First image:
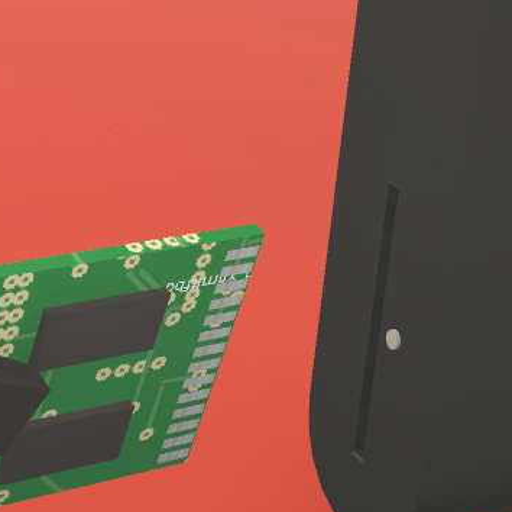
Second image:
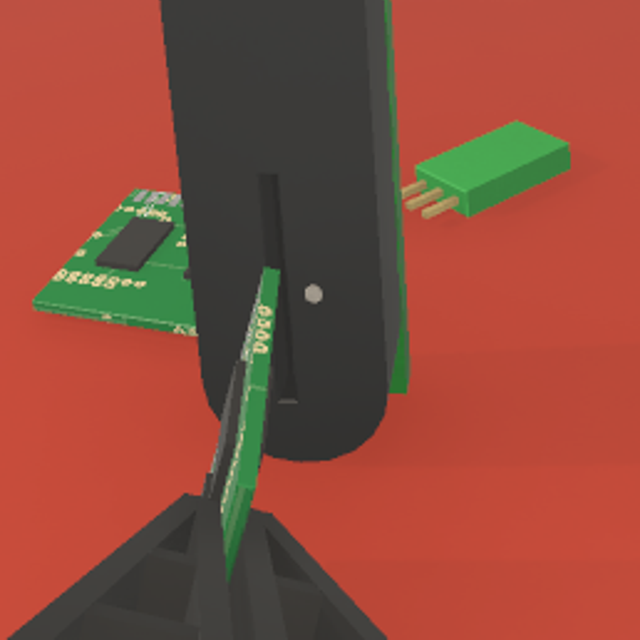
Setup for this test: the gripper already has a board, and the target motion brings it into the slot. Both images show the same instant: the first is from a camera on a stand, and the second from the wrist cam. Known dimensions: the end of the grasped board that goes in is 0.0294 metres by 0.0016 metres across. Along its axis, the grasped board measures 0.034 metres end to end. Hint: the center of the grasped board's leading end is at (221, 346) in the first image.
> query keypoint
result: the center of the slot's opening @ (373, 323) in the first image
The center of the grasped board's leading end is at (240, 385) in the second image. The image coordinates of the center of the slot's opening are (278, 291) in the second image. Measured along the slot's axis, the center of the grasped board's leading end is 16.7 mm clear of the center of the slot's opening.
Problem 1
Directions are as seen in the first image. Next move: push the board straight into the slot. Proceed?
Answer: Not yet. Swing the board's tail end 3 degrees toward the top of the picture and 6 degrees away from the viewer, pivoting on its leading end. Twist it 17 degrees anticlockwise, as seen from its tail end. Move the board 1.4 mm toward the viewer. Then push it straight in.
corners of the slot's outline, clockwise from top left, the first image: (386, 182), (397, 189), (361, 459), (351, 451)
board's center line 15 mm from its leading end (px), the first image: (89, 372)
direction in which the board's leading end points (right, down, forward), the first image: [0.75, -0.14, 0.65]
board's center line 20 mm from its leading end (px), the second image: (223, 513)
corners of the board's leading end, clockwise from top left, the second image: (264, 265), (280, 269), (218, 496), (204, 492)
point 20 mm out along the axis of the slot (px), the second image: (245, 397)
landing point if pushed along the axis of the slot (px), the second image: (269, 298)
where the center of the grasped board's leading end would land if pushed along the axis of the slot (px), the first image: (366, 326)
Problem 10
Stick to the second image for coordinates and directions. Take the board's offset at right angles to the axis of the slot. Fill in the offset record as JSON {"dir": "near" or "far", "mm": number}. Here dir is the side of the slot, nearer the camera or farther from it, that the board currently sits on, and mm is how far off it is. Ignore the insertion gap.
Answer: {"dir": "far", "mm": 1.2}
